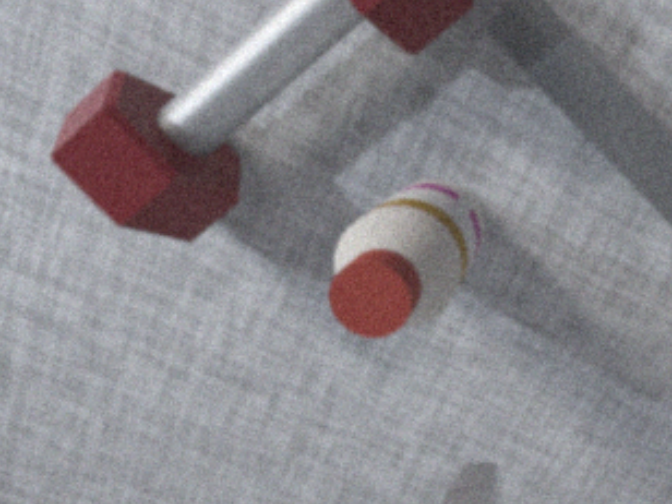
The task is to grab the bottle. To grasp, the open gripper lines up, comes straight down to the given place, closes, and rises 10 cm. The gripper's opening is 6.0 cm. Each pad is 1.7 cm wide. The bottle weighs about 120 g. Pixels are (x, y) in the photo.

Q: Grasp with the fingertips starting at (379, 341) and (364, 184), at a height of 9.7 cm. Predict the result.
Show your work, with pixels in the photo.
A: Way in: clear.
The fingers overlap it by 2.2 cm from their tips.
Width at the pads: 3.1 cm
Once gripped, the pads press on it about 15° from head-on.
Weight: about 120 g
Center of mass: (414, 251), 0.5 cm horizontally from the middle of where it's gripped
The pads can hold that.
Answer: It's held firmly, and lifts cleanly.
